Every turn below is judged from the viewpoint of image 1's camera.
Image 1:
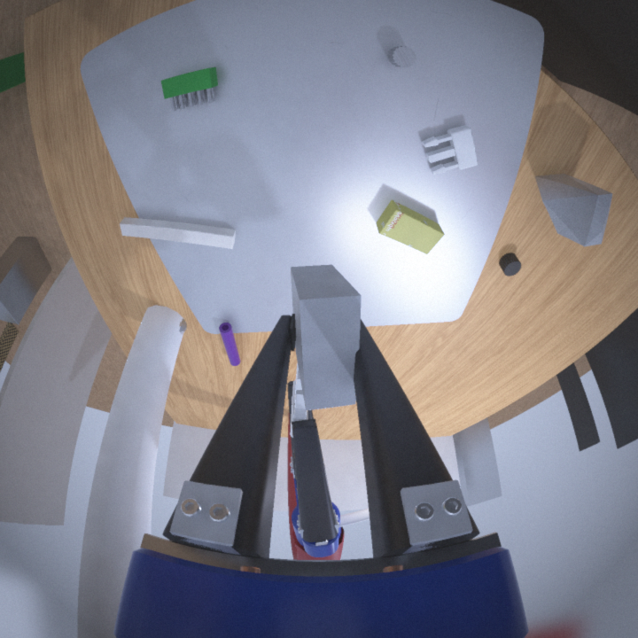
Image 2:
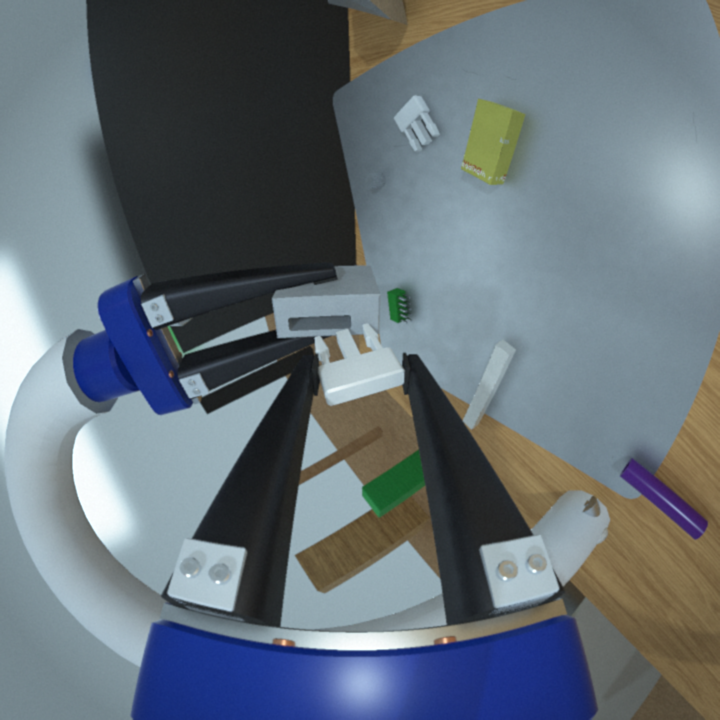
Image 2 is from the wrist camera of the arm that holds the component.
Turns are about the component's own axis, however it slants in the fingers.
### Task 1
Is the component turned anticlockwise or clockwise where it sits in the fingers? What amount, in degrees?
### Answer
Clockwise, 6°
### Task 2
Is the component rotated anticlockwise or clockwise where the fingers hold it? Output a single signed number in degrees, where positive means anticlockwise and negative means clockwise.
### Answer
-6
